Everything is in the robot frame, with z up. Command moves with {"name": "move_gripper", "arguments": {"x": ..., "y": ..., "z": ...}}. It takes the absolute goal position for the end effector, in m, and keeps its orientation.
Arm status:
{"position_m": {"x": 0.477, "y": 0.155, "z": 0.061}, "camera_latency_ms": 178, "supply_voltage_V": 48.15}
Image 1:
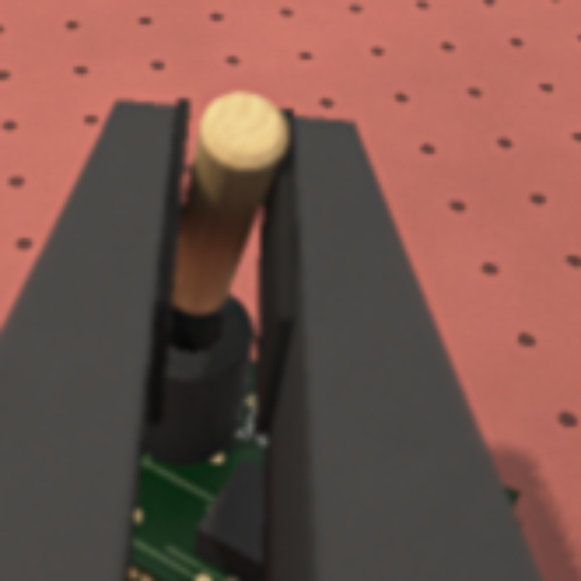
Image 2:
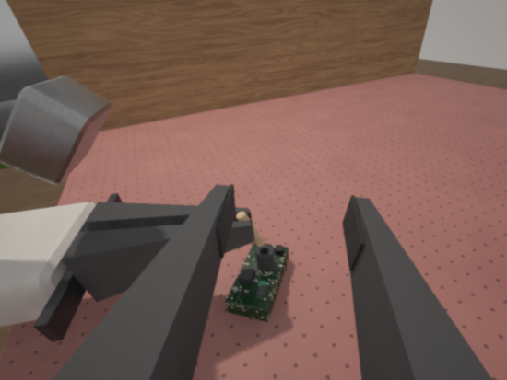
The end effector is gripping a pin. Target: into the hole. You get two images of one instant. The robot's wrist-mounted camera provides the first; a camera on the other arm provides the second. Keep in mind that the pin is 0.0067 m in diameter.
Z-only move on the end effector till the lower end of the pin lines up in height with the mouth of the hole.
{"name": "move_gripper", "arguments": {"x": 0.477, "y": 0.155, "z": 0.053}}
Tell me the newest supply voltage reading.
48.15 V
